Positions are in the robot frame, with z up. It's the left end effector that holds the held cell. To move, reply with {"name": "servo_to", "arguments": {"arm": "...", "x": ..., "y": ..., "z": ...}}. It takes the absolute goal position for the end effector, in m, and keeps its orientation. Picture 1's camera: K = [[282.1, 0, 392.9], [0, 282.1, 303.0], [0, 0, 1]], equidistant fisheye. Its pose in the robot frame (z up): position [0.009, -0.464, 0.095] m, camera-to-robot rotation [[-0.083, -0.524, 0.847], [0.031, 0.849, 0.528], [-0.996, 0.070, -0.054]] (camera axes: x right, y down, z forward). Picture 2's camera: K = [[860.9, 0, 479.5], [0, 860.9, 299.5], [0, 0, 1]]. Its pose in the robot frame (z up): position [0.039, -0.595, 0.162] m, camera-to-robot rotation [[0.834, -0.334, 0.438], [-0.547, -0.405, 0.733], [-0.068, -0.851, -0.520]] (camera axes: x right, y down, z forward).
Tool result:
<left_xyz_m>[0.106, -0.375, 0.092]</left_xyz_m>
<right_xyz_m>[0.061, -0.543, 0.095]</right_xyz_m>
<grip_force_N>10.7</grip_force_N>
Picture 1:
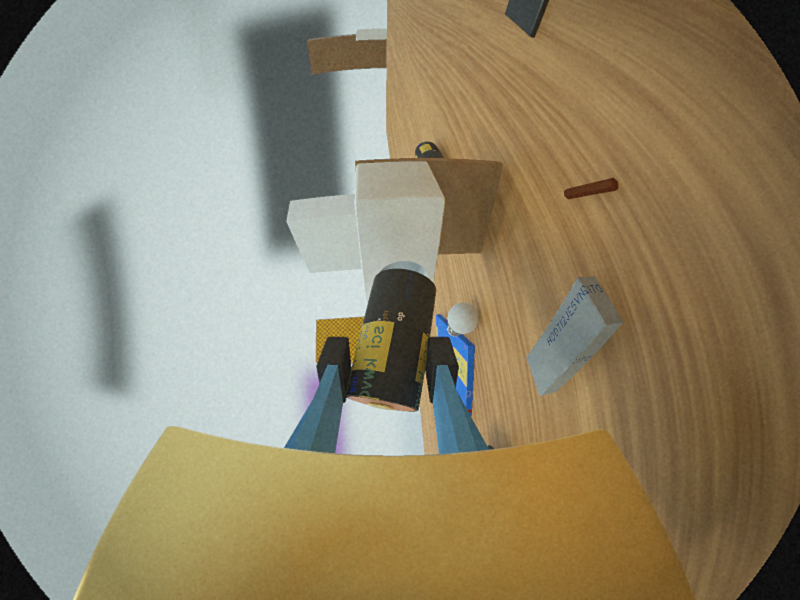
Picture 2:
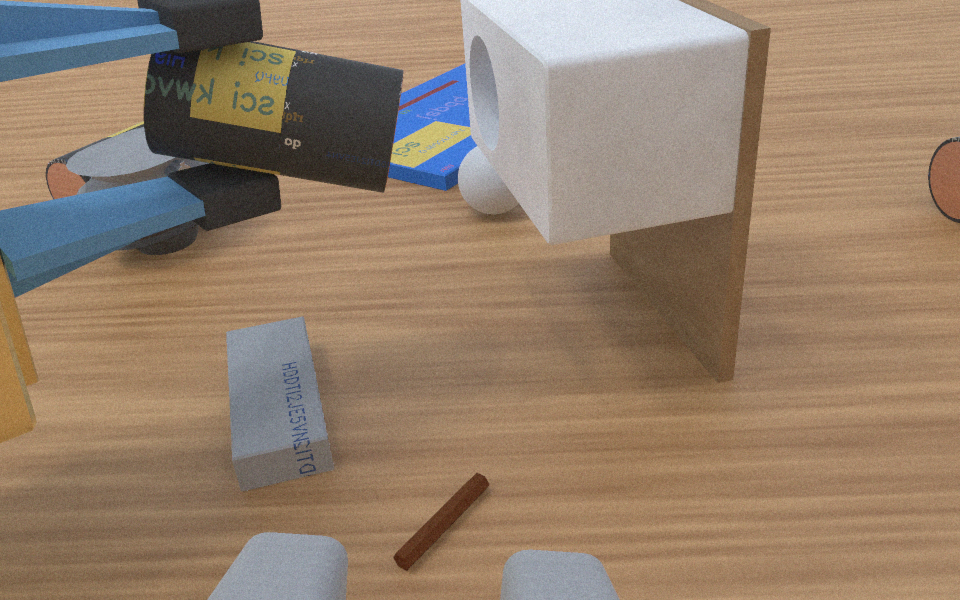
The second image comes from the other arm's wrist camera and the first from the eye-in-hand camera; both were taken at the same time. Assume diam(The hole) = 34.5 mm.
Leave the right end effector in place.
{"name": "servo_to", "arguments": {"arm": "right", "x": 0.061, "y": -0.543, "z": 0.095}}
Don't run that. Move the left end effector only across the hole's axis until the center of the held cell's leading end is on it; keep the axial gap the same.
{"name": "servo_to", "arguments": {"arm": "left", "x": 0.115, "y": -0.348, "z": 0.089}}
